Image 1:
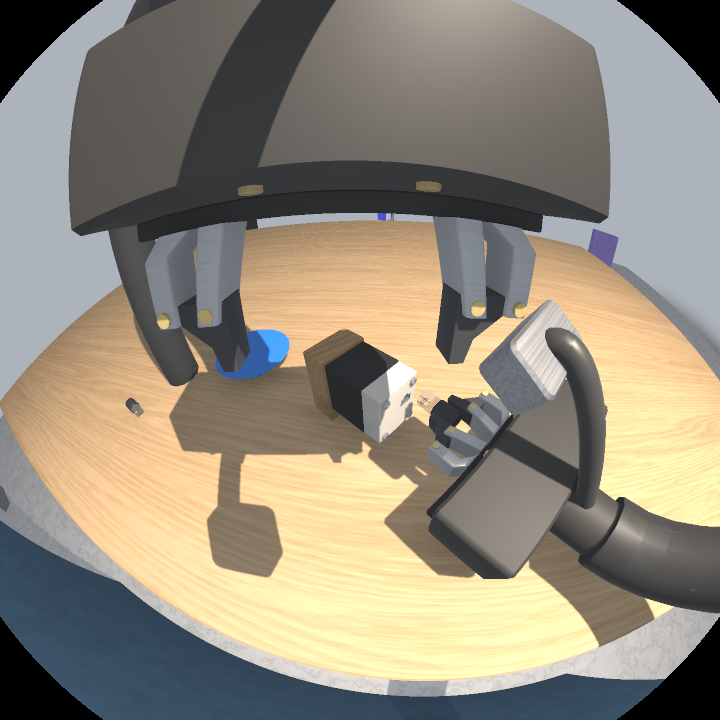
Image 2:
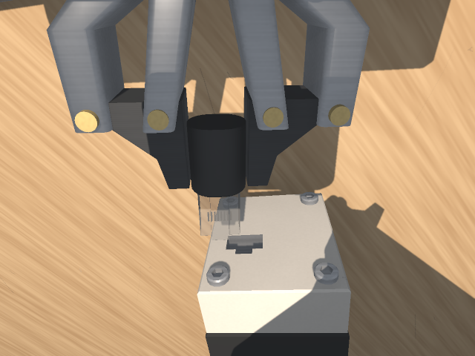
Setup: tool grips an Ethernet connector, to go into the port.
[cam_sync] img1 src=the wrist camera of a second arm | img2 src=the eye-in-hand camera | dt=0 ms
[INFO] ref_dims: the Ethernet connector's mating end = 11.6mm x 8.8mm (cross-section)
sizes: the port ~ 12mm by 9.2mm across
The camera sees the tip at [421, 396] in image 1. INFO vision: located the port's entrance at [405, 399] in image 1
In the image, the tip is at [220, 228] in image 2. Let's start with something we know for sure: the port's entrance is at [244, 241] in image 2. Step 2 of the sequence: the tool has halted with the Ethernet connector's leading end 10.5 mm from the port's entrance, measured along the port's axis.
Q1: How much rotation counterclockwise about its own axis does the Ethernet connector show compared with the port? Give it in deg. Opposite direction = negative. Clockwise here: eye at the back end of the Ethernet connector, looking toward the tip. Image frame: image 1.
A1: 8
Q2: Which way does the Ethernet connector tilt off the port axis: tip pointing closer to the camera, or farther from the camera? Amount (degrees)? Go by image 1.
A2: 4 degrees farther
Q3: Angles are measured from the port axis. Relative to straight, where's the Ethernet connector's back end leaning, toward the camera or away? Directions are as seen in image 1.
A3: It's leaning toward the camera.
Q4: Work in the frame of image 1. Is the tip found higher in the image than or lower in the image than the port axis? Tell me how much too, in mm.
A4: 8.4 mm higher
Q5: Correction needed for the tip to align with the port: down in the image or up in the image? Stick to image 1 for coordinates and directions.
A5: down
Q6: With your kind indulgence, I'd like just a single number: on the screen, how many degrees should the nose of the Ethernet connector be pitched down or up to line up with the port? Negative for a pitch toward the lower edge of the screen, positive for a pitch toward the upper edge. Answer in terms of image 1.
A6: -5°
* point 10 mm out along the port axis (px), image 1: [415, 406]
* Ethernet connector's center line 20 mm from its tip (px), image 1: [441, 411]
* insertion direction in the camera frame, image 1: [-0.71, -0.42, 0.56]
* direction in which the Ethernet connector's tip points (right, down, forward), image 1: [-0.63, -0.47, 0.62]
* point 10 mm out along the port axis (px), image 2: [241, 217]
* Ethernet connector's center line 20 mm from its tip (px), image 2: [218, 170]
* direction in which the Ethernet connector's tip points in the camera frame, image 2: [0.00, 0.87, 0.49]
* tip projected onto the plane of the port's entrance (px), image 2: [224, 254]
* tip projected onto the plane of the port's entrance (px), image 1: [410, 390]
